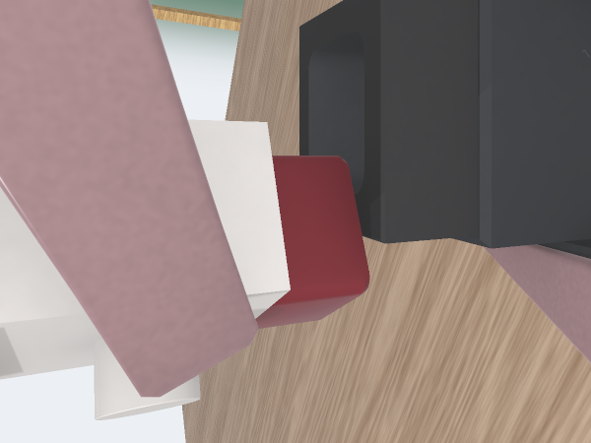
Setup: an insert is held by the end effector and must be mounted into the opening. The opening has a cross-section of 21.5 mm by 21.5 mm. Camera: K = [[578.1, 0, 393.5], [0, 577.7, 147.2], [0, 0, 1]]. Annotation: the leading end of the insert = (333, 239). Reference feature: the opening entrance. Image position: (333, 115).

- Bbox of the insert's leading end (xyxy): [303, 154, 372, 318]
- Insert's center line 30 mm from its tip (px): (92, 257)
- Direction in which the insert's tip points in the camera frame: [0.87, 0.01, 0.49]
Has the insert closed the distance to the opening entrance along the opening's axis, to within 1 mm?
Yes
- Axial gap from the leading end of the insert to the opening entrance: 0.5 mm
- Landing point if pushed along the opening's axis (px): (336, 239)
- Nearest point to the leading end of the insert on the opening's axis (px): (329, 115)
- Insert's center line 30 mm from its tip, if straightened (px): (92, 258)
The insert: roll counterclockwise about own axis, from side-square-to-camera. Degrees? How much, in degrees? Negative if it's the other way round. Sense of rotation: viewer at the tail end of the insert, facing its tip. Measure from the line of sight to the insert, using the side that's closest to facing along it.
16.6
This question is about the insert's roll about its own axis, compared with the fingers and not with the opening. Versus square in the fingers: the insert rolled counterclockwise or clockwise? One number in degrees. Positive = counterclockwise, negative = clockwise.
26.2
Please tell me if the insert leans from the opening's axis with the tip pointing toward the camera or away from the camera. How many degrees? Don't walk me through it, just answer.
Away, 2.0°
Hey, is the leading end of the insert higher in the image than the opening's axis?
No
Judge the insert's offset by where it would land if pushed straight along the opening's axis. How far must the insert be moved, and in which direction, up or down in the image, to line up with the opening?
17.5 mm up
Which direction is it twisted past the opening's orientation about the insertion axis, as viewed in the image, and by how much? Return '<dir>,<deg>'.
counterclockwise,26.2
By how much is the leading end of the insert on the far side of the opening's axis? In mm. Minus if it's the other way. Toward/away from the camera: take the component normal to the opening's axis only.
-0.5
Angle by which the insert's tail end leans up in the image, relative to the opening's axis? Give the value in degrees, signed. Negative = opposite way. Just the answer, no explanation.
0.4
